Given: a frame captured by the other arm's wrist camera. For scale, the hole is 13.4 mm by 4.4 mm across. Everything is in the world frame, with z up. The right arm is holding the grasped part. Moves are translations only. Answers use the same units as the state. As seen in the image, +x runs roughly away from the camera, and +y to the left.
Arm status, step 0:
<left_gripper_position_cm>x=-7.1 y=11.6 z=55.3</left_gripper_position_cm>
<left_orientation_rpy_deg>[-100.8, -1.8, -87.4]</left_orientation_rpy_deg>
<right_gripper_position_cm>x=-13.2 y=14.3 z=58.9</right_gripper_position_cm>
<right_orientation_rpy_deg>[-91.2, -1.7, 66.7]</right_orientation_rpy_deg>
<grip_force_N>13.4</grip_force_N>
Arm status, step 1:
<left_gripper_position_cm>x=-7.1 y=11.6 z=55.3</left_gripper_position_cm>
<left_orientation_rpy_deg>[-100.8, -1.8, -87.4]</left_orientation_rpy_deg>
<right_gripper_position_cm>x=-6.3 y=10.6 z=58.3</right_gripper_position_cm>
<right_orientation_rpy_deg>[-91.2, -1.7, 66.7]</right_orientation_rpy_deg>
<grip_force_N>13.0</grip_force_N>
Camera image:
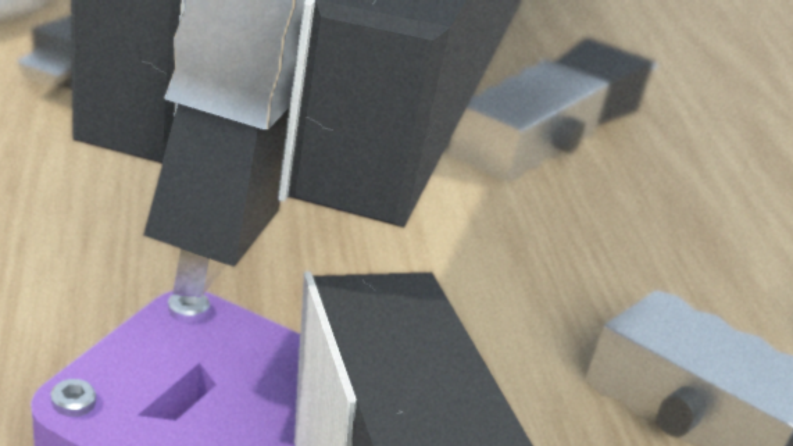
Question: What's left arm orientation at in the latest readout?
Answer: [-100.8, -1.8, -87.4]
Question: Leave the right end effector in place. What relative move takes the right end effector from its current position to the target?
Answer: x=0.0 y=0.0 z=0.0
